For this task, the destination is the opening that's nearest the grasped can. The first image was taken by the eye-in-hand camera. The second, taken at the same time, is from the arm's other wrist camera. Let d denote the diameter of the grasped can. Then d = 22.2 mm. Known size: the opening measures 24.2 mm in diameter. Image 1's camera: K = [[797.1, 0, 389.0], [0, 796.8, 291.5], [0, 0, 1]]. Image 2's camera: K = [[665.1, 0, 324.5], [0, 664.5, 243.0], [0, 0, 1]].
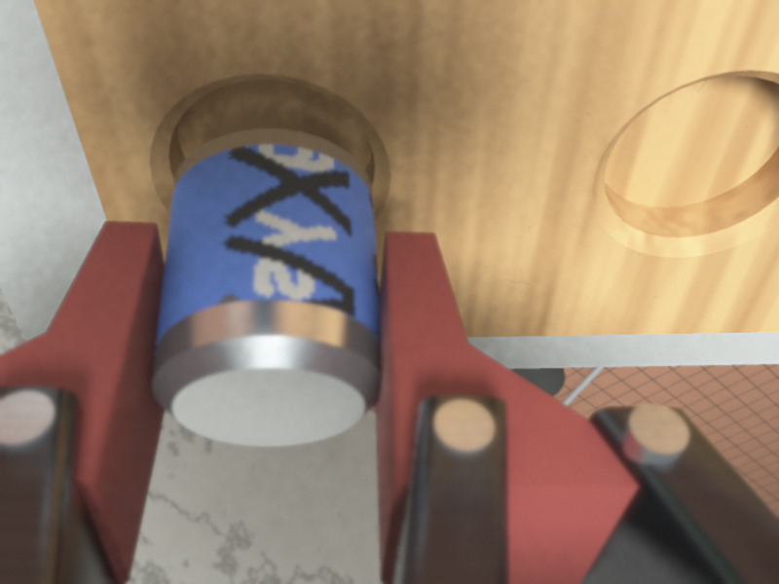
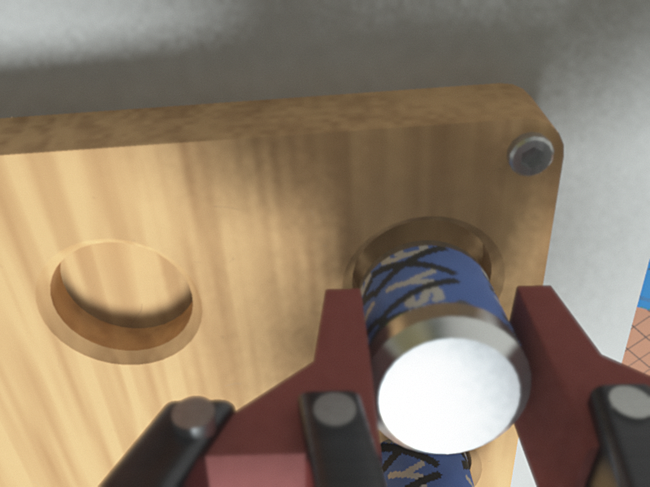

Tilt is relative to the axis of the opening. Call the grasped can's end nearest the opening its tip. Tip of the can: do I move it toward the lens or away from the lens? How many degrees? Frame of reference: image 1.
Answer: Away from the lens, 10°
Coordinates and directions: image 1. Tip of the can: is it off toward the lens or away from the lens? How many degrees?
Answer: Toward the lens, 10°
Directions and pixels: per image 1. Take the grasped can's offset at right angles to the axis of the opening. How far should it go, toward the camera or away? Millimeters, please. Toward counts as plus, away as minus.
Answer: -0.8 mm
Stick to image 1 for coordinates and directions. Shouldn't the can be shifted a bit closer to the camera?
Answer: No
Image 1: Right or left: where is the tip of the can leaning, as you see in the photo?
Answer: left
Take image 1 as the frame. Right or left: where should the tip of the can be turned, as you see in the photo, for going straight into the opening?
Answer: right
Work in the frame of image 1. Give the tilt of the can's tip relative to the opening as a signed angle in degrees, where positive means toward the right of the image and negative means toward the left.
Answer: -4°
